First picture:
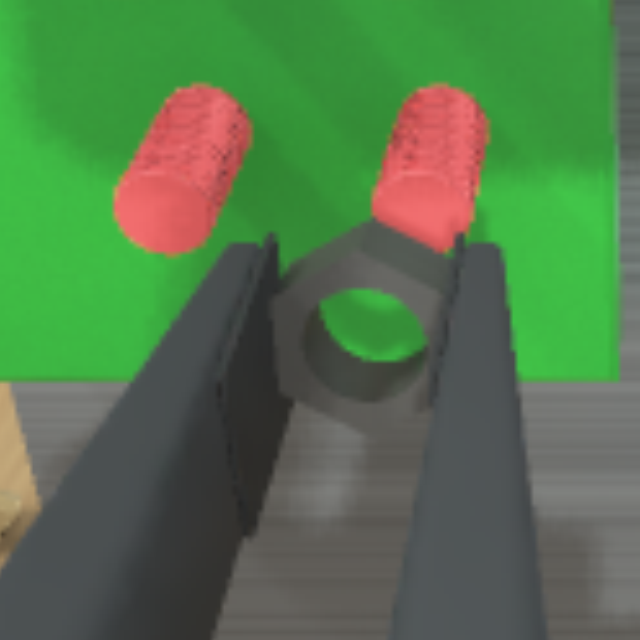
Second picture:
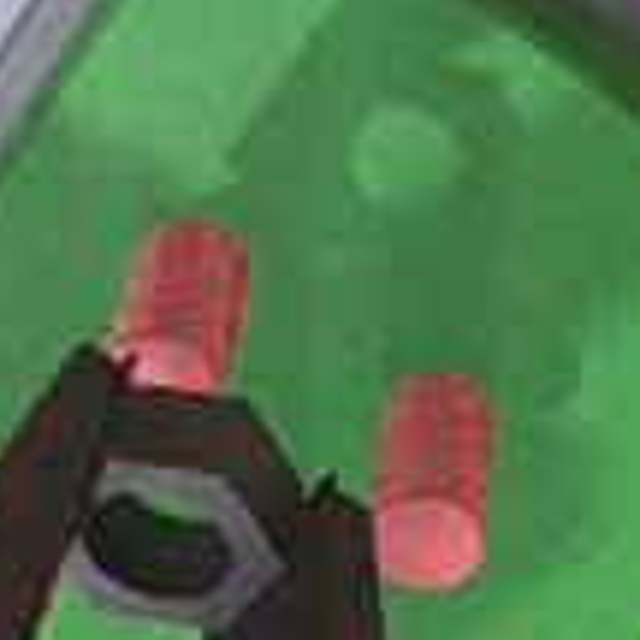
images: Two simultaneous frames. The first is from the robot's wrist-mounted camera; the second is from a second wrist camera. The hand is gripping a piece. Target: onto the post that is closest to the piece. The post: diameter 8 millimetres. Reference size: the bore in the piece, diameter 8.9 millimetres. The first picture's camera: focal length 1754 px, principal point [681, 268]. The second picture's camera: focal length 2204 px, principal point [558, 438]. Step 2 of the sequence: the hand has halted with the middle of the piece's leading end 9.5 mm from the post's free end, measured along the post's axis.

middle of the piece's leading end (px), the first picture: [380, 307]
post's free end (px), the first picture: [421, 214]
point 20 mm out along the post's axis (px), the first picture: [384, 362]
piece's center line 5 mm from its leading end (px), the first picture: [368, 335]
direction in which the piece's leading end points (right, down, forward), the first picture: [0.01, -0.38, 0.92]
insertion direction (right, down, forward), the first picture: [0.00, -0.54, 0.84]
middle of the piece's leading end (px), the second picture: [185, 465]
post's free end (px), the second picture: [160, 387]
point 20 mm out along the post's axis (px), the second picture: [102, 584]
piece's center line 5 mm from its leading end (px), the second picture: [165, 524]
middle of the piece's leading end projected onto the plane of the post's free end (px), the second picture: [208, 377]
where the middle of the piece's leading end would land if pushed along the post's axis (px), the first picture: [397, 241]
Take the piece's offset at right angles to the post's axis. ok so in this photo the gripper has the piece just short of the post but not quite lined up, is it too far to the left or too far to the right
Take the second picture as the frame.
too far to the right
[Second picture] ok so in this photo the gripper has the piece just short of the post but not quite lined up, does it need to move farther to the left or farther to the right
farther to the left
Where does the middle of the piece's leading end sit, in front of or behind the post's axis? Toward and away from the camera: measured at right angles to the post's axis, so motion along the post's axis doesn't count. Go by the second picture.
in front
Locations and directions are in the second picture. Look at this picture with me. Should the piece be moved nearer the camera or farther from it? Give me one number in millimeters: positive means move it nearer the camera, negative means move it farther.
-1.7 mm
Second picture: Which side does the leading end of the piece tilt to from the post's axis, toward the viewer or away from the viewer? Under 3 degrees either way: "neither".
toward
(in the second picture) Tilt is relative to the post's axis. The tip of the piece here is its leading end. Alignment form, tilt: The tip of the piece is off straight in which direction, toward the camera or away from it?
The tip is off straight by 9.5° toward the camera.
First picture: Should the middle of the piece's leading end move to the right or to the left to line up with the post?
right
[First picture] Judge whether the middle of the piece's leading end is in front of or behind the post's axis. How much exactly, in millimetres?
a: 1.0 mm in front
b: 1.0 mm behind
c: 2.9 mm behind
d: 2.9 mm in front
c
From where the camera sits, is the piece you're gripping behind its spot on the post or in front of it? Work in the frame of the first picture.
Behind
